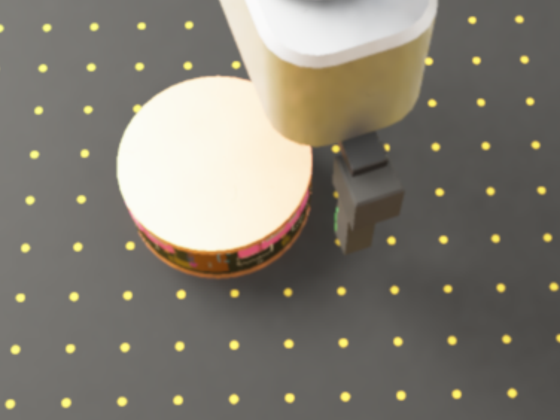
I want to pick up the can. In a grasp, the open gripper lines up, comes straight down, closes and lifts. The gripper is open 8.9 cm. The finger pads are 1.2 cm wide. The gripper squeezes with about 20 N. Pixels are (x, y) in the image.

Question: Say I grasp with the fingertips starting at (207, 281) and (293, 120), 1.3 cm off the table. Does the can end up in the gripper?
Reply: Yes.
